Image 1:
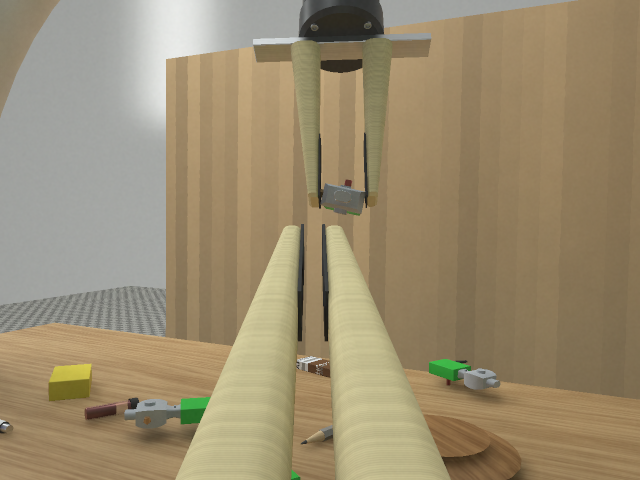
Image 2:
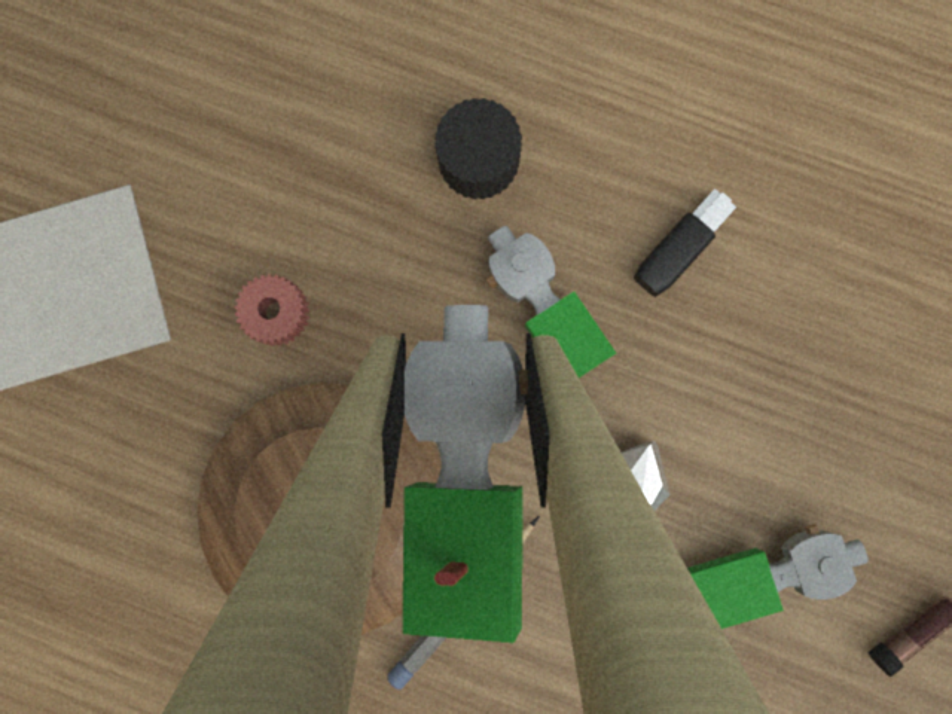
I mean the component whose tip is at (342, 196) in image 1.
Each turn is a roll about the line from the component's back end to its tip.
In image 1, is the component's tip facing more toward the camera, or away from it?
toward
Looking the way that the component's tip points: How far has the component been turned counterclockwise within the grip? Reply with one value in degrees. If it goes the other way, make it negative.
13
